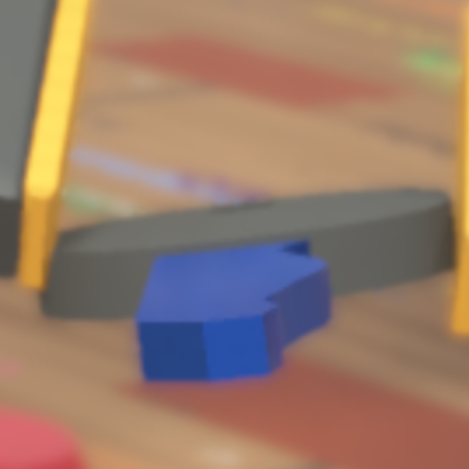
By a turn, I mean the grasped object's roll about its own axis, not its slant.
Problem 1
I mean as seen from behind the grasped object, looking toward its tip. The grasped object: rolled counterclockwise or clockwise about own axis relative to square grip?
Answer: Clockwise
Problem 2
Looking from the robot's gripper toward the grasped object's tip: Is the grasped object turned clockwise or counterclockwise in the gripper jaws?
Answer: Clockwise
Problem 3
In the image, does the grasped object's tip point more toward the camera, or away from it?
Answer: Toward
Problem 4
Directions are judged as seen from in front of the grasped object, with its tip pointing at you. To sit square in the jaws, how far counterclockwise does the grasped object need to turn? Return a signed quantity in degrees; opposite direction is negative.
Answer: -13
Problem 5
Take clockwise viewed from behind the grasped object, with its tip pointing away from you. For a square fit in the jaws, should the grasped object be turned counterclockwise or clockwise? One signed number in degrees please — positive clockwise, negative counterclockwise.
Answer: -13
